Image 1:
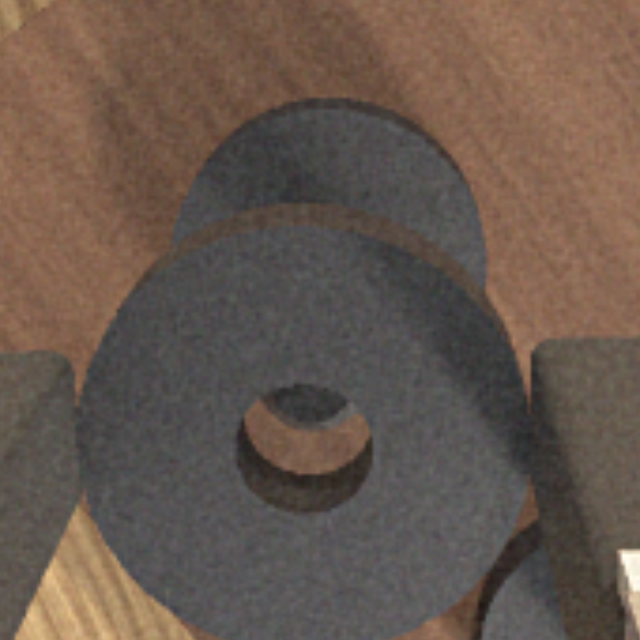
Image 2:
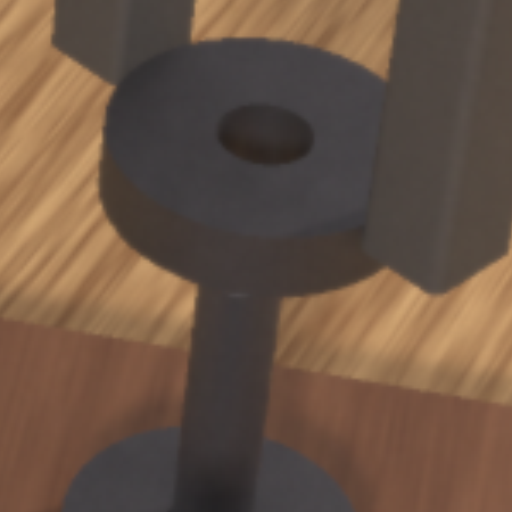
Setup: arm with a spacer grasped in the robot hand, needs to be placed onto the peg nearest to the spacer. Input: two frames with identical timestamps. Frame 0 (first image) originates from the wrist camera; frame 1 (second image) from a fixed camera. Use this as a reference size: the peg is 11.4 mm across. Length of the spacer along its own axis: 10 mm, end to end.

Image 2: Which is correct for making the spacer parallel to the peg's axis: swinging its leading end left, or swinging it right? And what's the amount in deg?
0°
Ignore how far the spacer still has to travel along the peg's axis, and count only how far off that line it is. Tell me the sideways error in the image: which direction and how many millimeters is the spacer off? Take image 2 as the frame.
Right, 1 mm
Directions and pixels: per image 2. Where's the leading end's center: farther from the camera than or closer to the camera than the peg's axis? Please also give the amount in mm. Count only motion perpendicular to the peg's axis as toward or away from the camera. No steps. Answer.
0 mm
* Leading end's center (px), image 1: [309, 413]
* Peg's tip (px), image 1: [310, 384]
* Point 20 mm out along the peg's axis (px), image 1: [300, 453]
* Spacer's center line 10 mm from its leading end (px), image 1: [304, 449]
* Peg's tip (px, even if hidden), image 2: [243, 260]
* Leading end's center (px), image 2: [257, 195]
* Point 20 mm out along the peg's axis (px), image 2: [258, 141]
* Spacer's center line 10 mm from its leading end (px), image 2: [265, 135]
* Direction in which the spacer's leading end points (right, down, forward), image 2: [-0.01, 0.79, 0.62]
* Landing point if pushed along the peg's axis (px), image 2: [249, 259]
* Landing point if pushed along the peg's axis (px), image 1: [314, 378]
